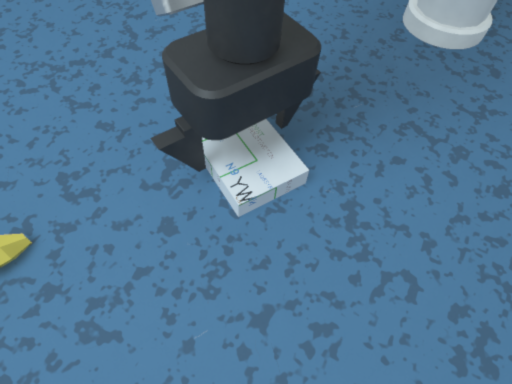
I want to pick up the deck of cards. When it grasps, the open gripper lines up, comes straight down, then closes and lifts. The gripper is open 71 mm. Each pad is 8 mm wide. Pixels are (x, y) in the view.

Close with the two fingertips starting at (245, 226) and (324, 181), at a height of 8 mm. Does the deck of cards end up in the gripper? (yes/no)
no
